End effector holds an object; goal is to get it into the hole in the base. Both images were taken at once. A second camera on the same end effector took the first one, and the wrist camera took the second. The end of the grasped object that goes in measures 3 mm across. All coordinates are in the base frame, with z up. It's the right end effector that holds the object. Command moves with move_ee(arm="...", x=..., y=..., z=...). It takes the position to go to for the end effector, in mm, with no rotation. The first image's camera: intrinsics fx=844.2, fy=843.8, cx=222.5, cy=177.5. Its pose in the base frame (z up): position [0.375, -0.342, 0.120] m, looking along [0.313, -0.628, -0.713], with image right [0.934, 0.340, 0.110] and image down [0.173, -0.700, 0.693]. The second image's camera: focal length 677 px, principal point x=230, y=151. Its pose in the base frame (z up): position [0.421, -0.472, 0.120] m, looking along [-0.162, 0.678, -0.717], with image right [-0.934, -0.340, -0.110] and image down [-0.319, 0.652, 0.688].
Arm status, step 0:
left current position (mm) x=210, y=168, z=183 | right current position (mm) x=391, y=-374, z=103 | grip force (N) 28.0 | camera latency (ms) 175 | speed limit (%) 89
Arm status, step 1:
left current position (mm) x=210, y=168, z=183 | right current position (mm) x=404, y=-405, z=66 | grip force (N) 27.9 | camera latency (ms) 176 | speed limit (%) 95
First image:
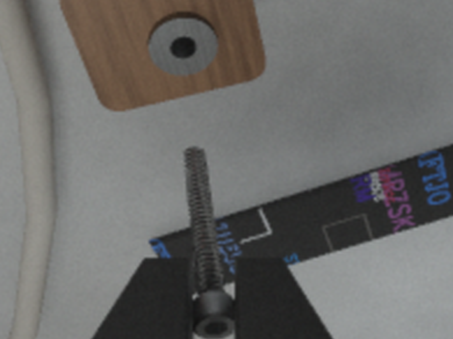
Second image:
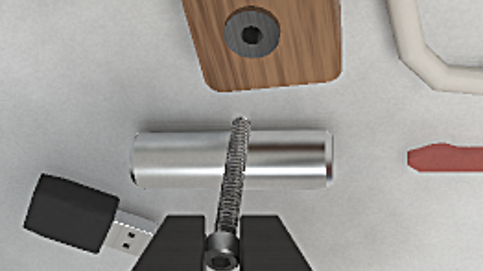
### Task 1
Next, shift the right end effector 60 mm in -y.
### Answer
move_ee(arm="right", x=404, y=-465, z=66)
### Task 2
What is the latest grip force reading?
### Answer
27.9 N
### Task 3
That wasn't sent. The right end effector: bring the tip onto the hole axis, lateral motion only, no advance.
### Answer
move_ee(arm="right", x=405, y=-405, z=66)
